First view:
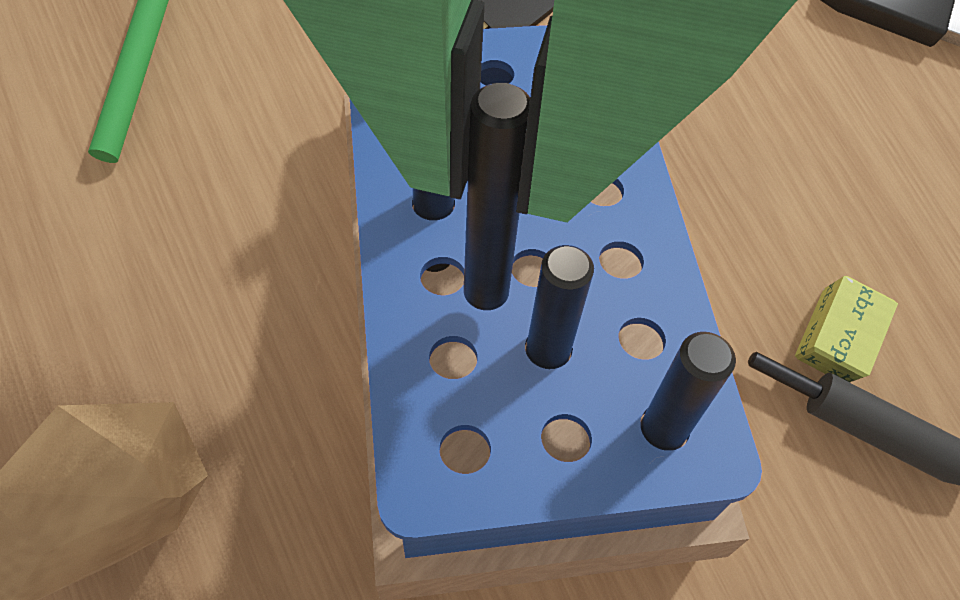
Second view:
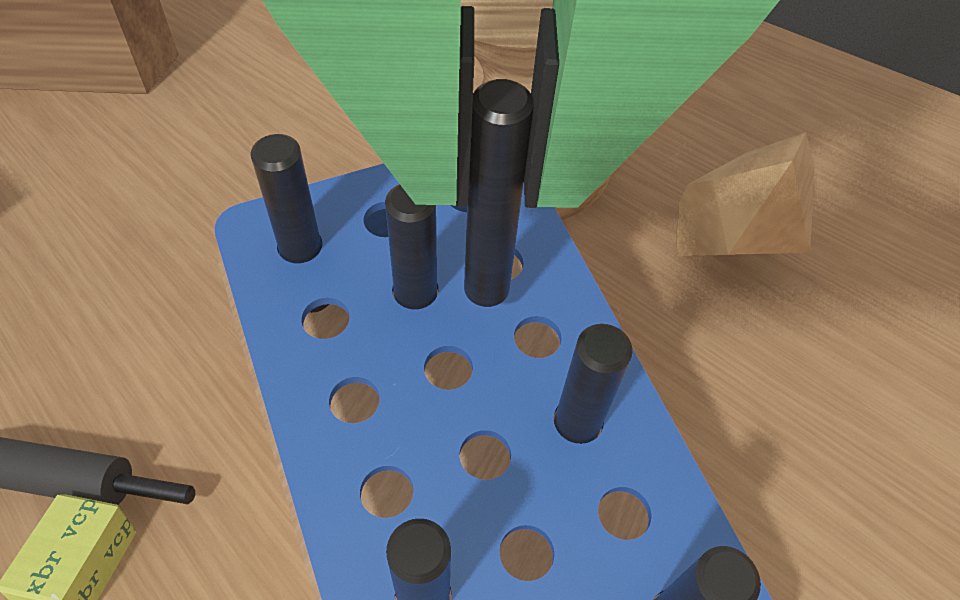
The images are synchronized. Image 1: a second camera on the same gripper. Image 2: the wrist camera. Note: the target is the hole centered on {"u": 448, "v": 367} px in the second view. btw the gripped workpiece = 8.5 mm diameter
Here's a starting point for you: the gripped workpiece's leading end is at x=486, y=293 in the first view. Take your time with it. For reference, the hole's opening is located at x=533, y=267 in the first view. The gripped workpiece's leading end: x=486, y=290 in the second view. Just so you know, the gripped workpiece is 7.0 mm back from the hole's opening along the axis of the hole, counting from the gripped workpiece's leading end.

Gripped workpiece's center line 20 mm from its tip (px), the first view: x=491, y=230
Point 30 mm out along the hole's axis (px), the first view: x=549, y=170
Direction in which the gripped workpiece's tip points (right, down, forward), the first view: [-0.04, 0.52, 0.86]
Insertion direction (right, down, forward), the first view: [-0.04, 0.52, 0.86]
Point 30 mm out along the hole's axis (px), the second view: x=449, y=281
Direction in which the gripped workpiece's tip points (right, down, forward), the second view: [-0.04, 0.52, 0.86]
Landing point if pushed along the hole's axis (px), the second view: x=484, y=309
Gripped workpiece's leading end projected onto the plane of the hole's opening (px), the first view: x=484, y=312
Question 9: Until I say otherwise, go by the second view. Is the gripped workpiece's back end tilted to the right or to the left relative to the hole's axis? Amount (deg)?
0°
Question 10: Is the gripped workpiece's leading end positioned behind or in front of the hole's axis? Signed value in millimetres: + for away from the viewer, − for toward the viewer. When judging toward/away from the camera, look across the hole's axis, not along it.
12.9
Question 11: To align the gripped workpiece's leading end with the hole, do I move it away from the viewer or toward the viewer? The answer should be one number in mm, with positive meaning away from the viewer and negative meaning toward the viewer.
-12.9
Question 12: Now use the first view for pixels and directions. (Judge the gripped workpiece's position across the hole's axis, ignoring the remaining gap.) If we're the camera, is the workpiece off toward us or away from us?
toward us
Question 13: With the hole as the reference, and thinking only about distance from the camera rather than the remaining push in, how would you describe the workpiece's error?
Closer to the camera than the target
